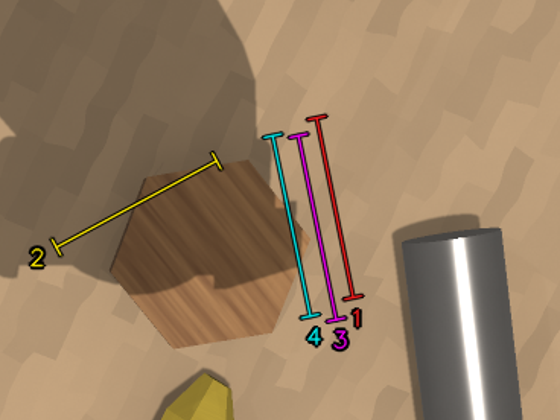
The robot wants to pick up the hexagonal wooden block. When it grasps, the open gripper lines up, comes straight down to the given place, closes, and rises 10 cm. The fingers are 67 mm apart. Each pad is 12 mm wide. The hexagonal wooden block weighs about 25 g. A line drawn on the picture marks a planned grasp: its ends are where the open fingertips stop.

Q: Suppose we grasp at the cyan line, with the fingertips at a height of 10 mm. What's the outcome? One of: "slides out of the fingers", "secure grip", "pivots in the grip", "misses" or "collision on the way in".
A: slides out of the fingers
